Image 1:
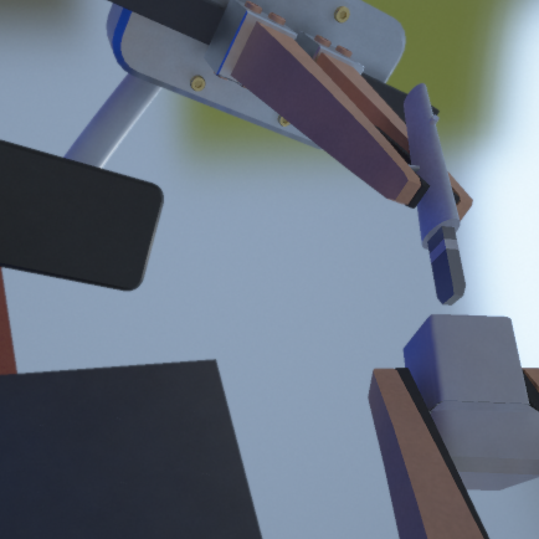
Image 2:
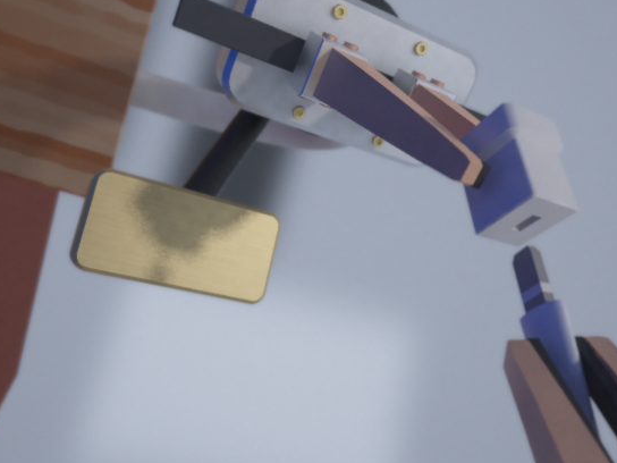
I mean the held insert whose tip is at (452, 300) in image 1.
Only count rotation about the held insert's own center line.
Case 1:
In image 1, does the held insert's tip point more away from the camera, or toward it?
toward
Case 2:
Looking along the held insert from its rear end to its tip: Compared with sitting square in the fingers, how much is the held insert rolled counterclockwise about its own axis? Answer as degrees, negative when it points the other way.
-21
